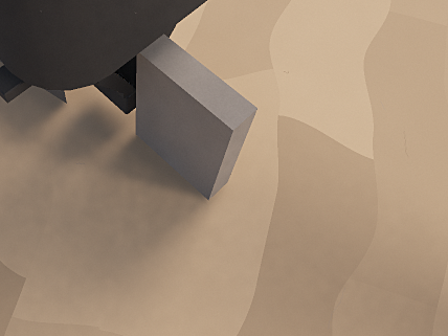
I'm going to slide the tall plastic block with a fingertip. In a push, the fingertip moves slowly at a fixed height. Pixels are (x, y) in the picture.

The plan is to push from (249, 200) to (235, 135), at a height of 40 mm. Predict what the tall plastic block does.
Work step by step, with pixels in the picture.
In the picture, it goes mostly up.
The center of mass is at (186, 123). Projected to the push's height, it's at (187, 118).
The push's line passes right of the center of mass.
Pushing up, right of the center of mass, turns it counterclockwise.
Answer: It slides, and turns counterclockwise by about 20° (seen from above).
